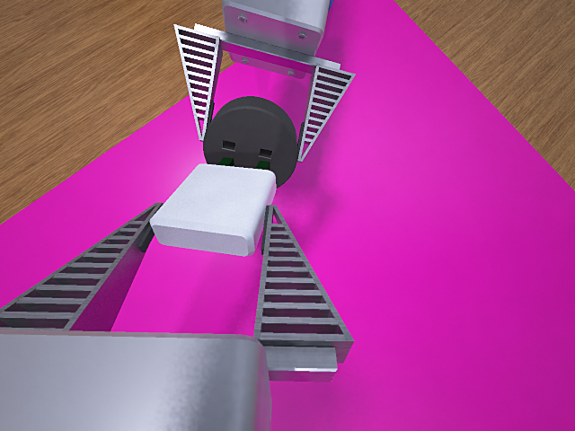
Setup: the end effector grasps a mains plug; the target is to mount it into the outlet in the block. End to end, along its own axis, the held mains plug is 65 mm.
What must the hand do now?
Swing the mains plug's tail end 9° right and 4° closer to the camera, pivoting on its tip. Roll it 12° clockwise, as seen from its tail end. Move the mains plug 1.6 mm left and 5.1 mm closer to the camera. Then guide it straight in.
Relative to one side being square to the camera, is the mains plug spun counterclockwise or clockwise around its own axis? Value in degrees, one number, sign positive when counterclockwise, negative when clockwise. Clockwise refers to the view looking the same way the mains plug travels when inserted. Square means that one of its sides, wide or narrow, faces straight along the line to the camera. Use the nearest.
+31
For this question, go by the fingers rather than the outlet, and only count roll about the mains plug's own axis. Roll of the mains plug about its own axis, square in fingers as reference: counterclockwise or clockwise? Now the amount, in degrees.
0°
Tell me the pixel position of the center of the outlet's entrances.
(247, 149)
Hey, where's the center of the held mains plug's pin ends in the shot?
(246, 162)
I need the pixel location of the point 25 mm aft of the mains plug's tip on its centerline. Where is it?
(233, 185)
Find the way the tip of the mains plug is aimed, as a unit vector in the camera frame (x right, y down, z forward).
[0.16, -0.64, 0.75]
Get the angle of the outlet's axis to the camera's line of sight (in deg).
27
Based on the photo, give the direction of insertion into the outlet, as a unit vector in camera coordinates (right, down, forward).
[0.00, -0.64, 0.77]
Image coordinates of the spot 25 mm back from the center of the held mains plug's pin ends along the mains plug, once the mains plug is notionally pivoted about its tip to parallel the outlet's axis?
(240, 185)
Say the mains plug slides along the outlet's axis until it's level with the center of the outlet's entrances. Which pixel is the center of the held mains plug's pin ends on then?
(248, 157)
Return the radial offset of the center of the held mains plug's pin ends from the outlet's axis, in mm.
5.3
